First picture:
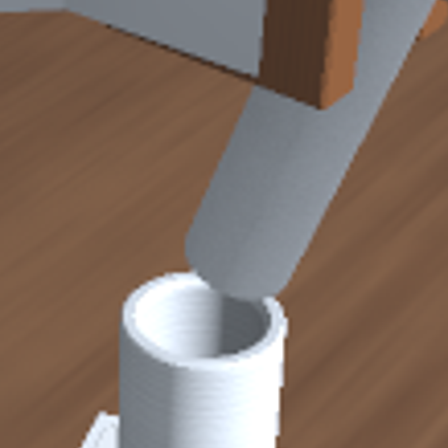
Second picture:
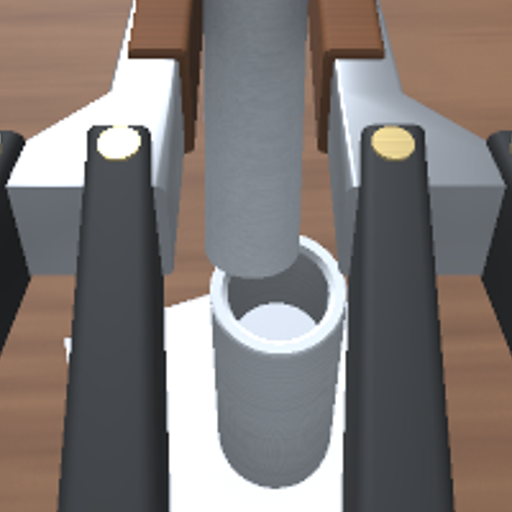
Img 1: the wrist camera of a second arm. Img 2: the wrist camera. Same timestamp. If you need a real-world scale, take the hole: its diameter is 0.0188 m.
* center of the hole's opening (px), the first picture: [202, 316]
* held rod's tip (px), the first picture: [234, 265]
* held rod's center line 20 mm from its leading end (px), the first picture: [277, 175]
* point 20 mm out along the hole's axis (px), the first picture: [208, 207]
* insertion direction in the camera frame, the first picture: [0.00, 0.84, 0.54]
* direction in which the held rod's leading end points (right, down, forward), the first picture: [-0.25, 0.67, 0.69]
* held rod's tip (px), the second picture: [252, 255]
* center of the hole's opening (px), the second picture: [278, 289]
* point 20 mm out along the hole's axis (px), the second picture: [280, 223]
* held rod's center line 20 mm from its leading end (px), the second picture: [253, 157]
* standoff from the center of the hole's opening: 8 mm
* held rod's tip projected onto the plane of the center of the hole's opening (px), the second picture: [252, 279]
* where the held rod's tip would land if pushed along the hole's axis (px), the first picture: [231, 307]
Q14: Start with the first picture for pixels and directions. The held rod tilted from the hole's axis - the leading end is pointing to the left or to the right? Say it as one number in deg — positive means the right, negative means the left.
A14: -16
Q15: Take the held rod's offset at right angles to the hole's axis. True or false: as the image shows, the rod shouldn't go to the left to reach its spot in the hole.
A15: False
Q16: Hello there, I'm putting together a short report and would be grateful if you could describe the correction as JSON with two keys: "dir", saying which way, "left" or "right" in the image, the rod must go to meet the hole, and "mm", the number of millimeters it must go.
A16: {"dir": "left", "mm": 4}
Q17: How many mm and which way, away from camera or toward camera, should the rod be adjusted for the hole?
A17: 3 mm toward the camera.
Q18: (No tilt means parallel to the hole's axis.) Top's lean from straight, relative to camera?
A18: 11° toward the camera.
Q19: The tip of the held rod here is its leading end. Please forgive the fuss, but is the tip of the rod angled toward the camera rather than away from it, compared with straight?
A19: No
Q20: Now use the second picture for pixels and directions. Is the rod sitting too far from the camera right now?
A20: Yes
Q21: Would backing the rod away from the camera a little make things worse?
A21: Yes
